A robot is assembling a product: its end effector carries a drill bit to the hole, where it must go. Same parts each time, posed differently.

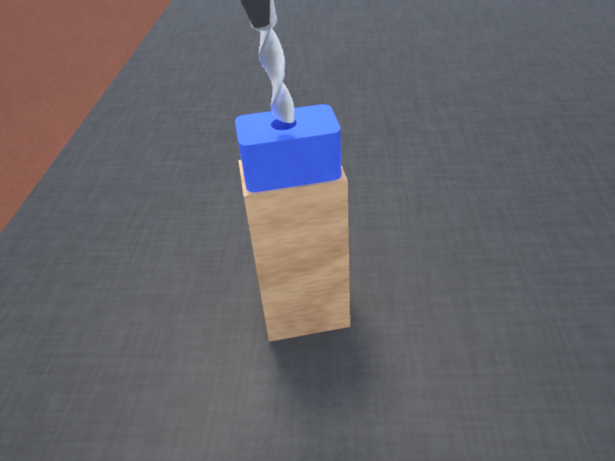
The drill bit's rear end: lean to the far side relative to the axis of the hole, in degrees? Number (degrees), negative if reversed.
-11

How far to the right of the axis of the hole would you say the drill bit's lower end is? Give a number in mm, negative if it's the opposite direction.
0.7

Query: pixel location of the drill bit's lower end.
[284, 118]

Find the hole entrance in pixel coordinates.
[283, 123]

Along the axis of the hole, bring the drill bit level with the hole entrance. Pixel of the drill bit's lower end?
[286, 134]

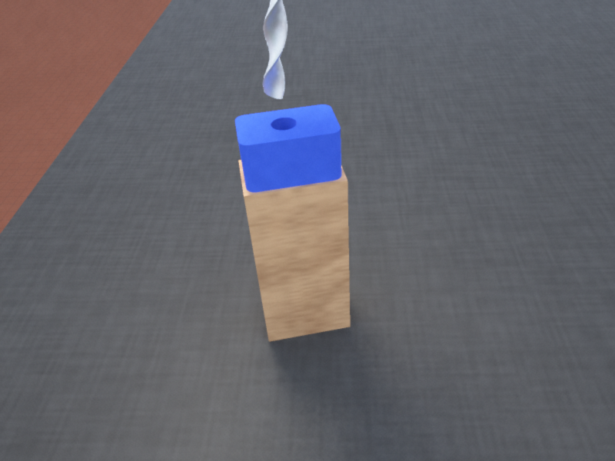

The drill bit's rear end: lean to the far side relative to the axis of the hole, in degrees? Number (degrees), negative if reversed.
-4

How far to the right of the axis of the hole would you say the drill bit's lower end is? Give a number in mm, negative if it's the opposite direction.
-3.2

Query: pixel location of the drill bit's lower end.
[273, 94]

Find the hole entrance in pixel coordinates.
[283, 123]

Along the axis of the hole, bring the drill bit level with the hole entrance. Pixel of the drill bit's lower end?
[276, 121]

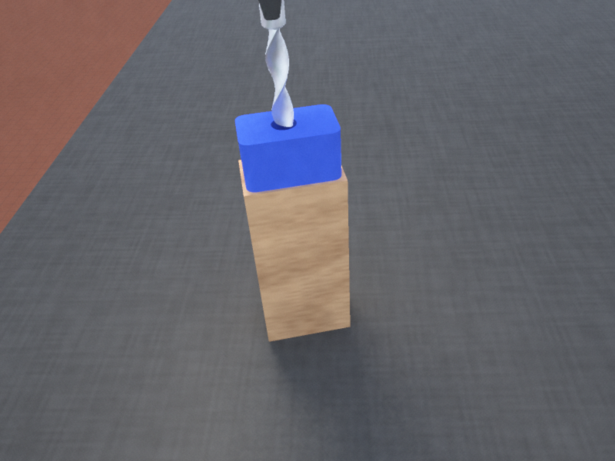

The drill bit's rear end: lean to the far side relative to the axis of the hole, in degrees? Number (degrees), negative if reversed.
0

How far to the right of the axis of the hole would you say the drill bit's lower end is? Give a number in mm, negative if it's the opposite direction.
0.0

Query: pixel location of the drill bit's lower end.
[283, 123]

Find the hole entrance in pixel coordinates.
[283, 123]

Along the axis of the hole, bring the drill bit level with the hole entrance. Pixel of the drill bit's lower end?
[283, 123]

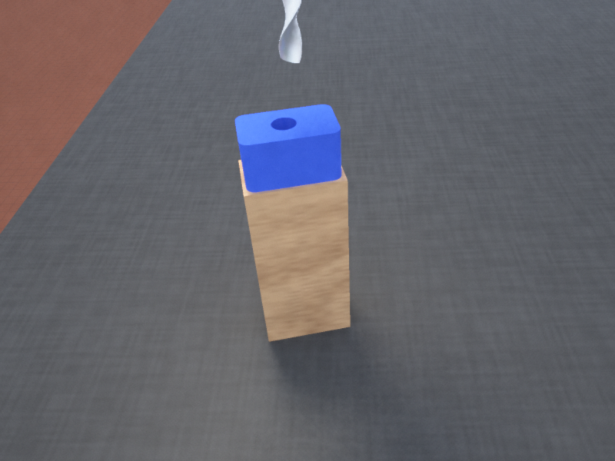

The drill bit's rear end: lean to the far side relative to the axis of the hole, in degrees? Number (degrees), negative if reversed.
1

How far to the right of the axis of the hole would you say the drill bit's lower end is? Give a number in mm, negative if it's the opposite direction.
5.4

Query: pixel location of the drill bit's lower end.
[290, 59]

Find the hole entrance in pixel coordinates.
[283, 123]

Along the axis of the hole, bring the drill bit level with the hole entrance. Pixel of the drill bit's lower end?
[295, 122]

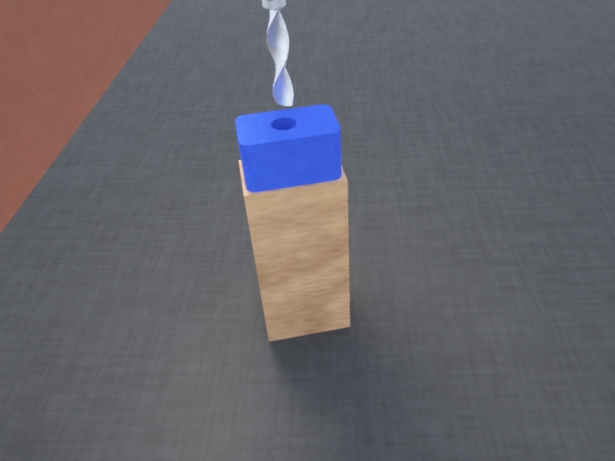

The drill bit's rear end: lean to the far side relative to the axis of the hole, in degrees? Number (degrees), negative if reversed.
0

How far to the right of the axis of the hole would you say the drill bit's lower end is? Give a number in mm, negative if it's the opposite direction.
1.0

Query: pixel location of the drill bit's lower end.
[283, 103]

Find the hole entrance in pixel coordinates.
[283, 123]

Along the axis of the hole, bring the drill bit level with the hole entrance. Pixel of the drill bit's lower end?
[284, 108]

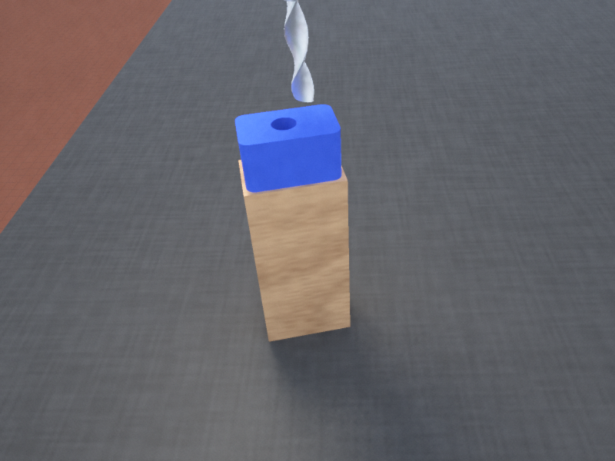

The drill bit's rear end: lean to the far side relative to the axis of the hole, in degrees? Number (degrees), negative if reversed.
-3

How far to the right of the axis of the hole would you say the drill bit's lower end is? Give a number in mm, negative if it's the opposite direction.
10.0

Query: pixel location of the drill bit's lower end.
[303, 99]

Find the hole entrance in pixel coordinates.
[283, 123]

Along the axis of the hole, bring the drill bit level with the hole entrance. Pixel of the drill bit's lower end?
[305, 121]

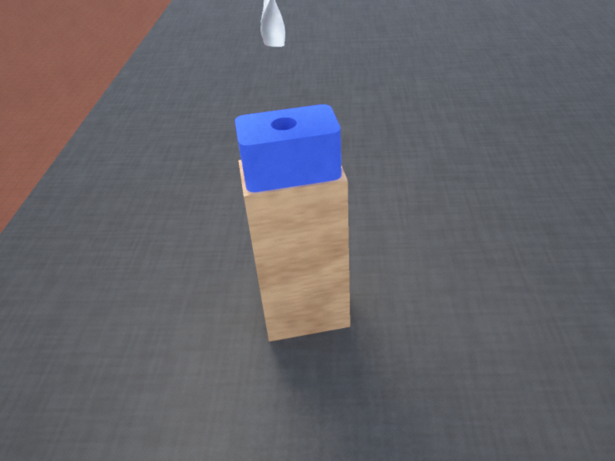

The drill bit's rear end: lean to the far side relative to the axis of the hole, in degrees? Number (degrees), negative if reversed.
8

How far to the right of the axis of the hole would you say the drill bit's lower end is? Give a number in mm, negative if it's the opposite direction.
-0.5

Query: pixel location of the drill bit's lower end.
[274, 45]

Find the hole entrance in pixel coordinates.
[283, 123]

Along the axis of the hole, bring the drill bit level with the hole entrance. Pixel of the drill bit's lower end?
[282, 123]
